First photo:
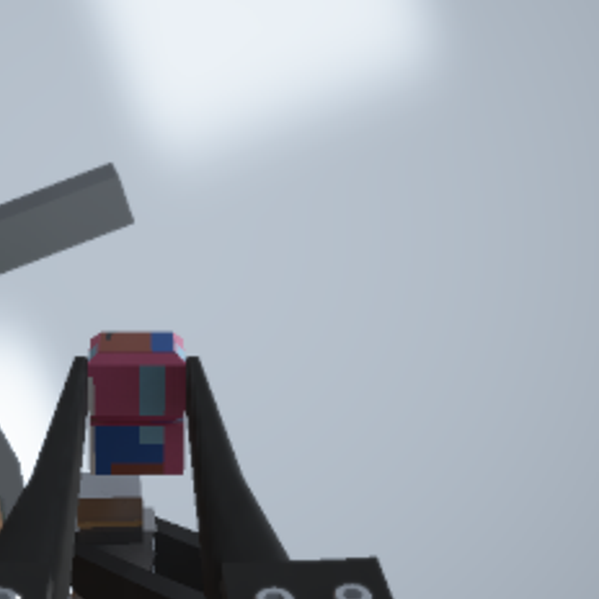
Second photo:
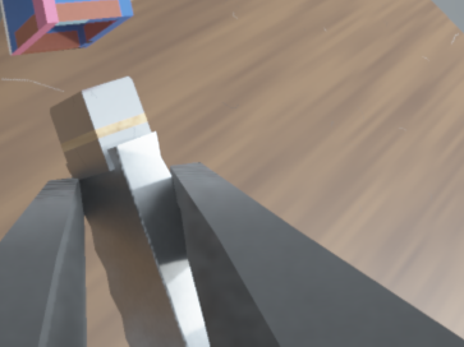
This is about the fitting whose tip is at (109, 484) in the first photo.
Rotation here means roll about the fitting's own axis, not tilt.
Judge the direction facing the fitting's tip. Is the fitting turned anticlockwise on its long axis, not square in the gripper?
yes

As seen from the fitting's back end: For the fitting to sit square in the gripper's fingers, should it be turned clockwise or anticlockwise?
anticlockwise

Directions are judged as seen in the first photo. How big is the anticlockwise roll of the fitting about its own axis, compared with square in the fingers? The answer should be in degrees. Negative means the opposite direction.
29
